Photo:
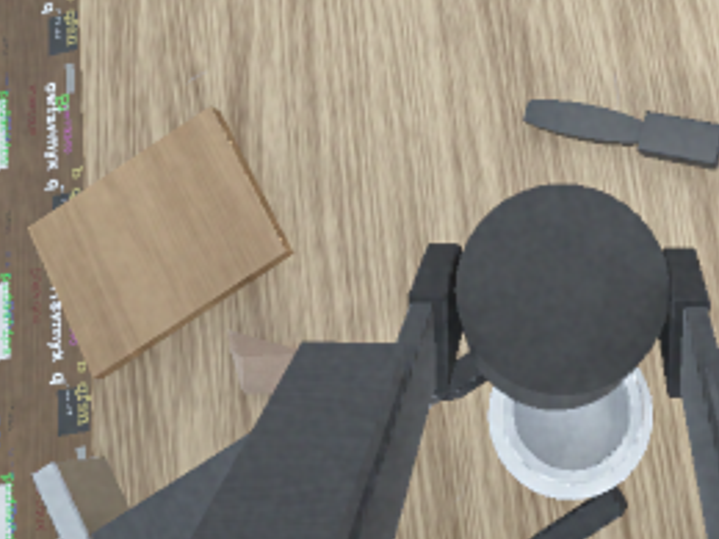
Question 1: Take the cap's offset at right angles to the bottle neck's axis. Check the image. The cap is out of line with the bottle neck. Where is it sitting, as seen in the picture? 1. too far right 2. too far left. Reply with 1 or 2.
2
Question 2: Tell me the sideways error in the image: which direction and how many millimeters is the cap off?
Left, 3.6 mm
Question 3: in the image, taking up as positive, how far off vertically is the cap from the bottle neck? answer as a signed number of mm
+15.3 mm
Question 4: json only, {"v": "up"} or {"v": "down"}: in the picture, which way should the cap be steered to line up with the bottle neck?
{"v": "down"}
